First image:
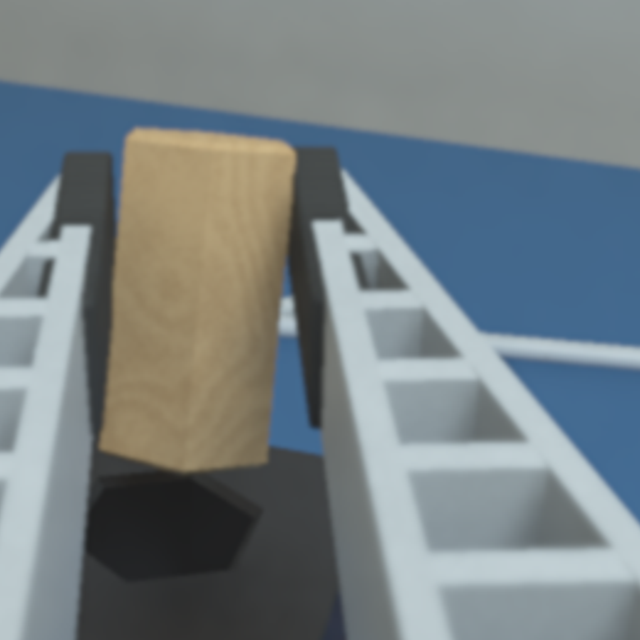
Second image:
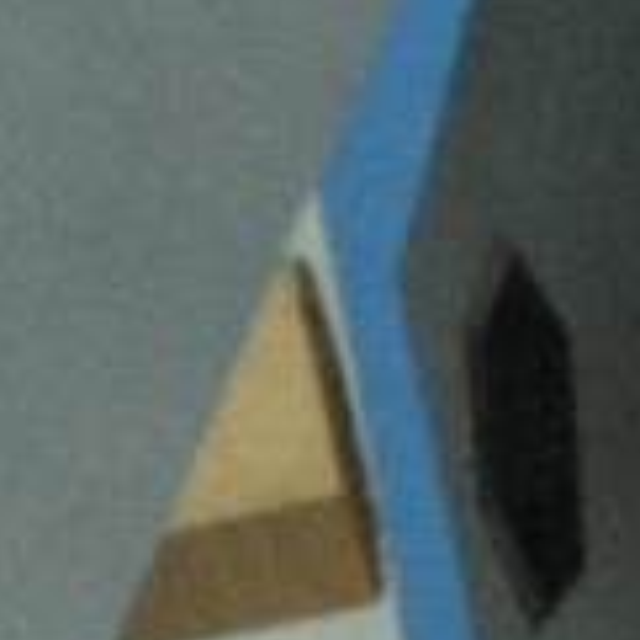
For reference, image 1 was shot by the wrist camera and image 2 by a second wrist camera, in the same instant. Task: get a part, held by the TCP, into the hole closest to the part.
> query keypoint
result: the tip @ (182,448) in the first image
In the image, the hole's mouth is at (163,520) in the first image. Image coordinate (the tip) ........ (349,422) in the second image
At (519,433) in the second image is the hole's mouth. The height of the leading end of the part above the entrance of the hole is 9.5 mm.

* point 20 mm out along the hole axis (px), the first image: (164,363)
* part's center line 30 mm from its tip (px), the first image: (206,181)
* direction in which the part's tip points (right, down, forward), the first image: [-0.09, 0.99, 0.08]
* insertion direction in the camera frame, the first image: [-0.02, 0.94, 0.33]
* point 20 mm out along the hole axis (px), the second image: (172,473)
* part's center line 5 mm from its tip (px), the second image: (264,442)
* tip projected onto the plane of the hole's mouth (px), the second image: (509,405)
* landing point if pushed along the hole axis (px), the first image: (181,521)

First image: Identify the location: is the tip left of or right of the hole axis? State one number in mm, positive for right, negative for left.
+2.1

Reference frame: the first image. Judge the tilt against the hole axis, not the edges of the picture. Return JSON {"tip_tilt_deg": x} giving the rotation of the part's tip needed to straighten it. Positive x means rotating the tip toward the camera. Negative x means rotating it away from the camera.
{"tip_tilt_deg": -14.7}

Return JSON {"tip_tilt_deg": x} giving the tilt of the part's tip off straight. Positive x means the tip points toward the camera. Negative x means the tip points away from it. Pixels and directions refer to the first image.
{"tip_tilt_deg": 14.7}

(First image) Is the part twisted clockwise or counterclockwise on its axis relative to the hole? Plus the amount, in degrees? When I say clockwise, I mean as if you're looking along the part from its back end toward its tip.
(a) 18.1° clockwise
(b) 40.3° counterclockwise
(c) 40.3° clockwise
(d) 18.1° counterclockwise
d

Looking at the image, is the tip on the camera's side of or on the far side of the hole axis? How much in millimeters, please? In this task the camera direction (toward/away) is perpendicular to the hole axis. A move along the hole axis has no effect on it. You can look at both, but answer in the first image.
camera's side, 0.1 mm

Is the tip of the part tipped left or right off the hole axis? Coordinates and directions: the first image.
left

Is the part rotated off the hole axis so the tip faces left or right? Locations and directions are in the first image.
left

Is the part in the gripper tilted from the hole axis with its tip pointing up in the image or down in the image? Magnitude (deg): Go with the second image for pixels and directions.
up, 6.5°

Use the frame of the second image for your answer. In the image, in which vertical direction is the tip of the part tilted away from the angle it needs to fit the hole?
Up

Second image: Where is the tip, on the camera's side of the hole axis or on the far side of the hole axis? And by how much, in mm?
far side, 1.3 mm
